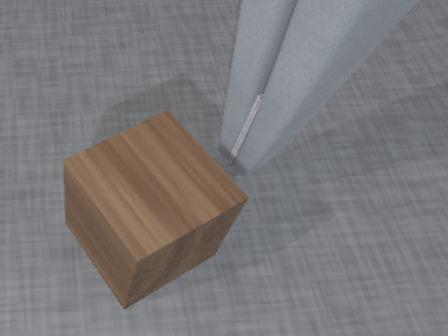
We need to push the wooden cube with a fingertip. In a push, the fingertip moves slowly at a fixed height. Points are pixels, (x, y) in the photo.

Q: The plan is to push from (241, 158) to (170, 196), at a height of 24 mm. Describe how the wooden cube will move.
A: It slides along with almost no turn.
